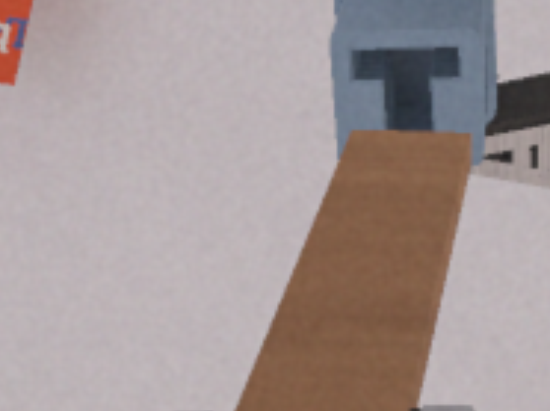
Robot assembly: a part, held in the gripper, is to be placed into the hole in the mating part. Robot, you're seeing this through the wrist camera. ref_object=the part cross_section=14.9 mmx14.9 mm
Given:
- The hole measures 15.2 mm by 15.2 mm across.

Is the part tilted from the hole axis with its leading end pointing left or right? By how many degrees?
3 deg right

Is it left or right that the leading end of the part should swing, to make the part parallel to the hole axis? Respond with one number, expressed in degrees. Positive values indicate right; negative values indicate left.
-3

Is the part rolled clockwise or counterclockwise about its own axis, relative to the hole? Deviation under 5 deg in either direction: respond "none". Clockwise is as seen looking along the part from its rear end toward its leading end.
none

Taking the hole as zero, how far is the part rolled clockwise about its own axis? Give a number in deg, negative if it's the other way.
2

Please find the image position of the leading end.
(412, 185)

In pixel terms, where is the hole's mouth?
(407, 99)

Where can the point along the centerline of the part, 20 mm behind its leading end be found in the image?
(390, 260)

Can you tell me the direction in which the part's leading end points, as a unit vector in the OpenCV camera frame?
[0.07, -0.34, 0.94]

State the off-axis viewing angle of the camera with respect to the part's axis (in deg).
26

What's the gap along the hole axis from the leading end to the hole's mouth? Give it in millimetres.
28.8 mm

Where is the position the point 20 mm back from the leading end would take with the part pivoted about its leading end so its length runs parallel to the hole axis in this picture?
(401, 260)

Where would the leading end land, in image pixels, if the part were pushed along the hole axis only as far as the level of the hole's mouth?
(425, 100)
